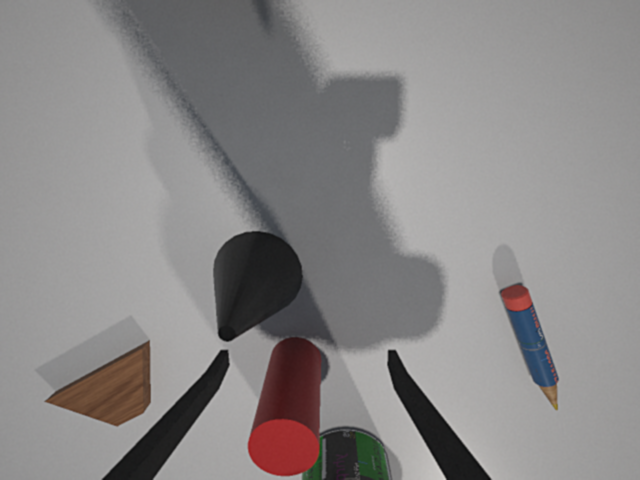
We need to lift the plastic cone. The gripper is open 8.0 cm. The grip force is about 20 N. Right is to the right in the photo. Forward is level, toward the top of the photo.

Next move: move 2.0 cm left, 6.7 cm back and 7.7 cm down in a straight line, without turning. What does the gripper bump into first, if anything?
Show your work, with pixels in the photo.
Path of the gripper's tip: (307, 357) to (288, 372)
Height above the table: 8.5 cm to 0.8 cm
Nothing is in the way.
Answer: Nothing
